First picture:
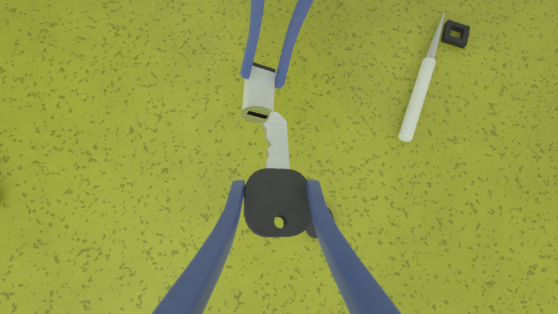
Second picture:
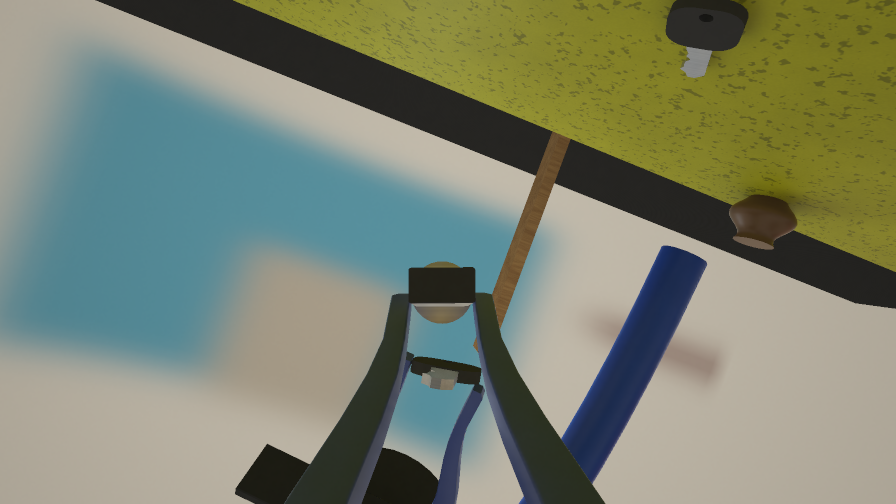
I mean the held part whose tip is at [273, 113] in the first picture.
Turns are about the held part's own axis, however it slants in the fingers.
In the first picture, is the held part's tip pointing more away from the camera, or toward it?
Away
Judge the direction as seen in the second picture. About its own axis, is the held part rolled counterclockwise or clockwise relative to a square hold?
Counterclockwise
